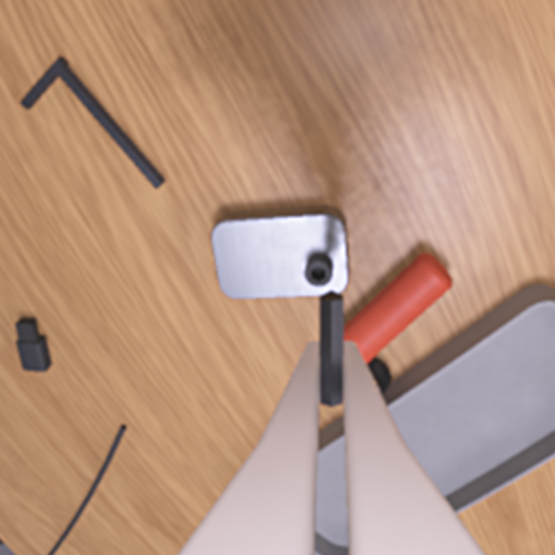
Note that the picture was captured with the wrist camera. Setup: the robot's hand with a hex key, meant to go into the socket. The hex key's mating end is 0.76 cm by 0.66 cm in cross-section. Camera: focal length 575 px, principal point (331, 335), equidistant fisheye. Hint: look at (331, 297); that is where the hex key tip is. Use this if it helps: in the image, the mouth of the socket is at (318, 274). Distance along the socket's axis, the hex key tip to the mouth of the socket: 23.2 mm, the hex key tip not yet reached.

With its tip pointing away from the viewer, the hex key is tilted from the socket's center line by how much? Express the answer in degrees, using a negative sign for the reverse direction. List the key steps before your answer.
If it were straight, the hex key would be seen about 27° from end-on
It's seen about 19° from end-on
Its back end leans 27 - 19 = 8° toward the viewer, so its tip points away from the viewer
Answer: 8

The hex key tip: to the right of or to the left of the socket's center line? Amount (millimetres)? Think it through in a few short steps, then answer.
Tip at (331, 297), socket at (318, 274)
Gap along the axis ≈ 23.2 mm
Pushed straight in, it lands at (334, 274)
Its miss has a component of 16.1 px to the right
Scale that way ≈ 2.2 px/mm
Offset = 16.1 / 2.2 = 7.3 mm
Answer: 7.3 mm right

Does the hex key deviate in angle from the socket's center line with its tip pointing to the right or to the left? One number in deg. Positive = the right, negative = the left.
-2

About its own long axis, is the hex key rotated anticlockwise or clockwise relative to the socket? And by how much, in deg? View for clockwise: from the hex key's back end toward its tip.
Hard to tell from this view: somewhere between 23° clockwise and 6° anticlockwise. A closer look or another angle would help.
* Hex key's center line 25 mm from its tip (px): (331, 319)
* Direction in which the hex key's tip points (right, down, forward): [0.00, -0.39, 0.92]
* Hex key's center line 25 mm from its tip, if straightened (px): (327, 326)
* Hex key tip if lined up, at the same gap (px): (313, 296)
